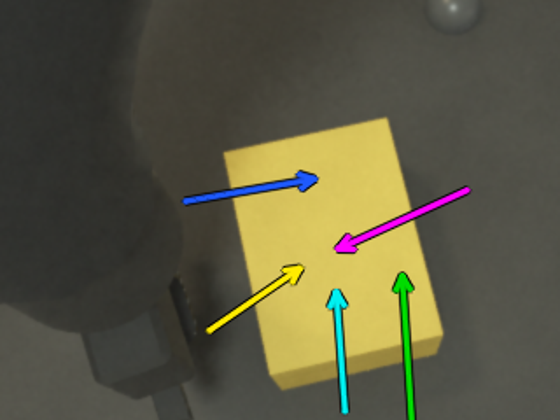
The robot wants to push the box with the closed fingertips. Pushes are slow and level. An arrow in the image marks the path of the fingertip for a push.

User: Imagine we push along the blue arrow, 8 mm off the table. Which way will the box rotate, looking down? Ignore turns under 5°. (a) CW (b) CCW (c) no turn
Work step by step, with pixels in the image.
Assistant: The push goes from (185, 201) to (314, 179).
In the image, it goes mostly right.
The center of mass is at (333, 256). Projected to the push's height, it's at (335, 265).
The push's line passes above the center of mass.
Pushing right, above the center of mass, turns it clockwise.
Answer: a
